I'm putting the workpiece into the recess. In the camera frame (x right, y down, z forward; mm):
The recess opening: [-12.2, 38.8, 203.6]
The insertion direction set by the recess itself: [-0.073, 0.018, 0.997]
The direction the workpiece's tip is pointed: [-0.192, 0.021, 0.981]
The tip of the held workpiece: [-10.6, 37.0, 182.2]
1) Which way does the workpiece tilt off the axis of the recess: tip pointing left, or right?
Left
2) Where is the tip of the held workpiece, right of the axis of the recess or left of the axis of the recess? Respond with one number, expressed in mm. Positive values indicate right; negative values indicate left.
0.1
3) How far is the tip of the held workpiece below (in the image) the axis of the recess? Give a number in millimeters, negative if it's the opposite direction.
-1.4
